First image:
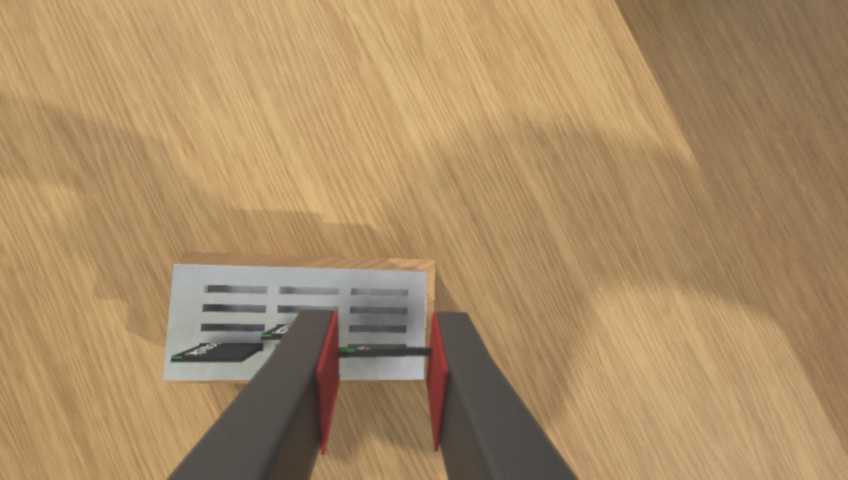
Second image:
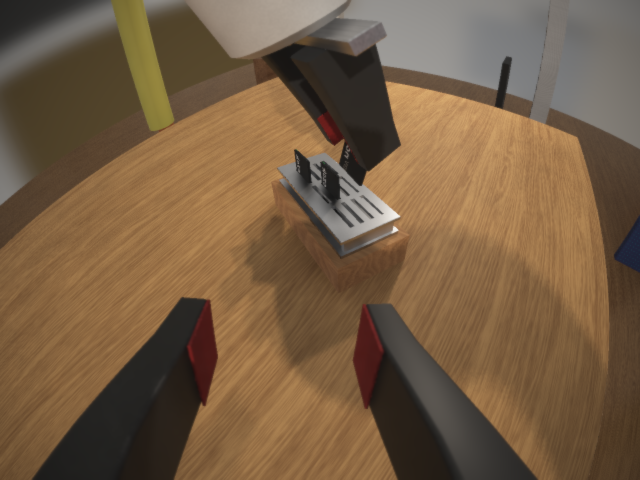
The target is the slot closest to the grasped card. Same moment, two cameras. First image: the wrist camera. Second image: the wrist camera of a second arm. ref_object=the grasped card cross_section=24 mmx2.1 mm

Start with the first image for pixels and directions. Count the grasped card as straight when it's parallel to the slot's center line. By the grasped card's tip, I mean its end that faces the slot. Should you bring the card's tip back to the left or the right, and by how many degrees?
The right, 7.6°
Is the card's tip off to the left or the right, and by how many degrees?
The left, 7.6°
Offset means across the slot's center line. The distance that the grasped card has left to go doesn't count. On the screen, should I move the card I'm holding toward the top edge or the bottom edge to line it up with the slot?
top
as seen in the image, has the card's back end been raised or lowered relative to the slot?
it's been raised.
